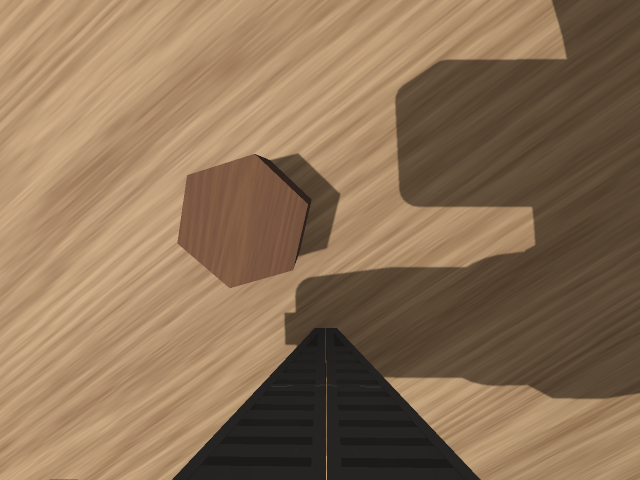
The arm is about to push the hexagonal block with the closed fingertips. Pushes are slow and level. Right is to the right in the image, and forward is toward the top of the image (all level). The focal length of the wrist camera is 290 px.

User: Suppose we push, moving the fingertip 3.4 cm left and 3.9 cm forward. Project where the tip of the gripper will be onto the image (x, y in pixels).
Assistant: (235, 245)

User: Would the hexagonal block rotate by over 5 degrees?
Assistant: Yes

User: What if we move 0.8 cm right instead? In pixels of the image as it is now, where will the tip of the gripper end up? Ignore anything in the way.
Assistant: (345, 342)

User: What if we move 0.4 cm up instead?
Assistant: (325, 349)
